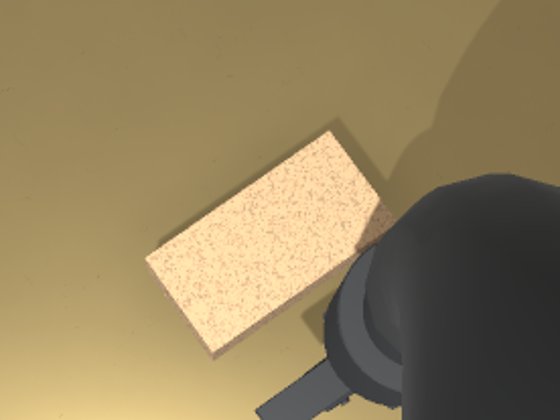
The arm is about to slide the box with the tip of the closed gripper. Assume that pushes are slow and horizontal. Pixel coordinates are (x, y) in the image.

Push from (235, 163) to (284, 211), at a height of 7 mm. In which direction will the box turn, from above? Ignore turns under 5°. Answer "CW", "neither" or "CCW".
CW
